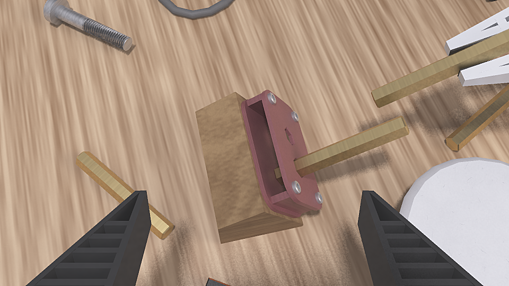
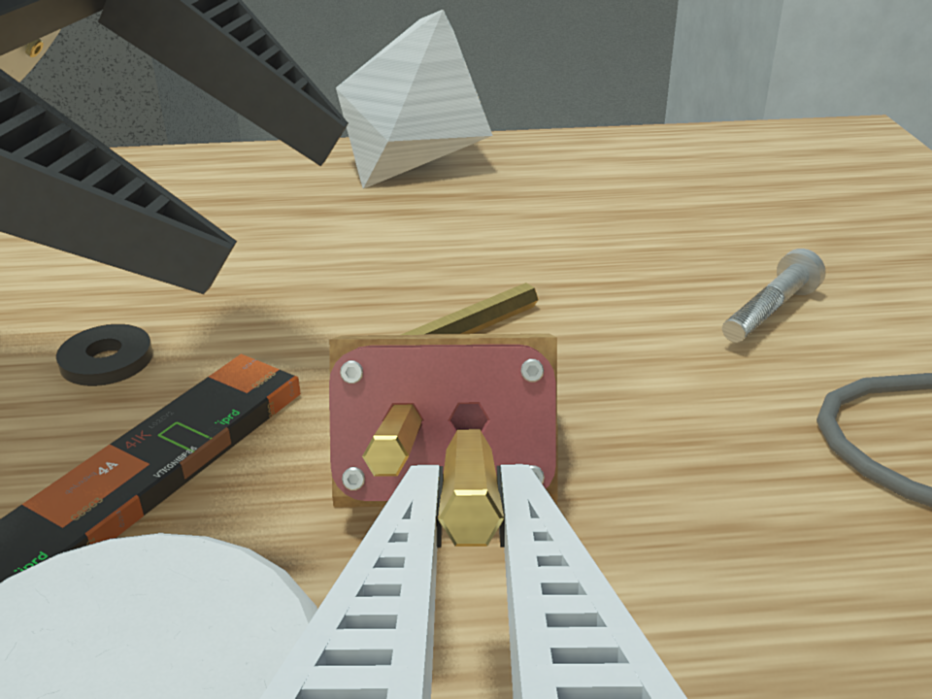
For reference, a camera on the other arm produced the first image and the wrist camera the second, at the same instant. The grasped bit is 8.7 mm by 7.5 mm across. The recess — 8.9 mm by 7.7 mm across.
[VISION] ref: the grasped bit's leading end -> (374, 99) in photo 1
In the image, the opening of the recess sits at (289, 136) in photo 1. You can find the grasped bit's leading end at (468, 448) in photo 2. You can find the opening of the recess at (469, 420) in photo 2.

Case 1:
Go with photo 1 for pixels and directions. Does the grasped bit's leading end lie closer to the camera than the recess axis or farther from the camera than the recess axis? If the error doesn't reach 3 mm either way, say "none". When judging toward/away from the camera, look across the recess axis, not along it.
none
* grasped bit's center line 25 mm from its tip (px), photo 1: (434, 73)
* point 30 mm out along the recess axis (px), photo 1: (352, 109)
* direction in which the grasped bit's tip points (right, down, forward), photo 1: [-0.85, 0.38, 0.37]
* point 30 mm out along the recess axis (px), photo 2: (469, 440)
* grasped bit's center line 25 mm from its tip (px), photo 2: (469, 472)
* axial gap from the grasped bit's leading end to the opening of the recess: 3.98 cm
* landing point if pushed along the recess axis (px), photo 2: (468, 420)
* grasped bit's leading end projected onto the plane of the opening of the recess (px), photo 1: (290, 136)
